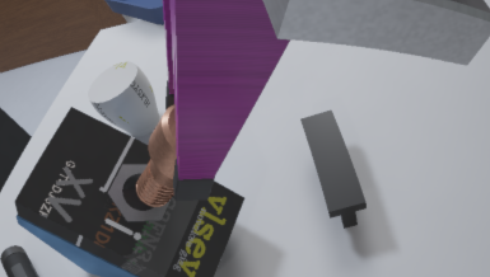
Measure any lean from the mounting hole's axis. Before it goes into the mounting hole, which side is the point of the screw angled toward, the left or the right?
It's angled toward the left.

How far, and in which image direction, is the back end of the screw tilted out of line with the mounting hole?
6° to the right

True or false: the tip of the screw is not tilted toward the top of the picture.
True

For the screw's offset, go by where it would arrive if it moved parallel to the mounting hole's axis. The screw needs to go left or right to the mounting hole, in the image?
Left
